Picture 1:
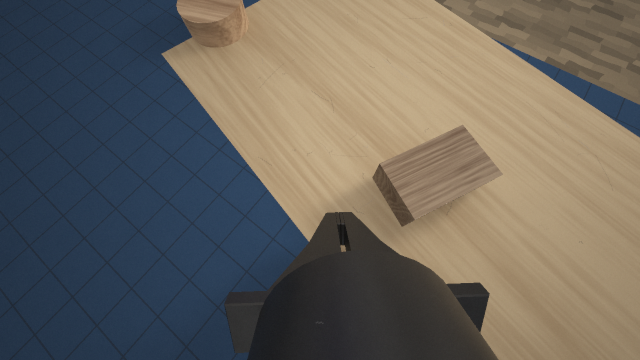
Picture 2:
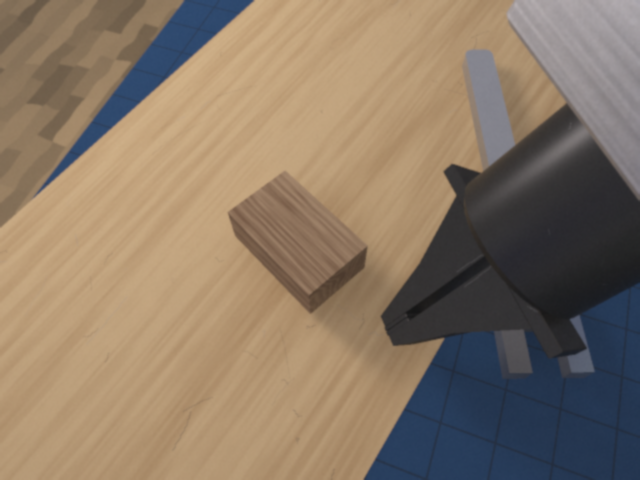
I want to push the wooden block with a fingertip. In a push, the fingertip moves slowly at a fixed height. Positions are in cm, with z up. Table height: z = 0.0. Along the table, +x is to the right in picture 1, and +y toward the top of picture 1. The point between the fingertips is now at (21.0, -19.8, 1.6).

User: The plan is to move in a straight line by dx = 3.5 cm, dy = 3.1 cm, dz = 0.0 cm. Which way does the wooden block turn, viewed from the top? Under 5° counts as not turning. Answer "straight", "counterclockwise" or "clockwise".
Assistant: clockwise

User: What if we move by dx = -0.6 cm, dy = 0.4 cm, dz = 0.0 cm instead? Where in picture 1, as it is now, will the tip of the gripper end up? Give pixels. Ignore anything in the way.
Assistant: (328, 215)
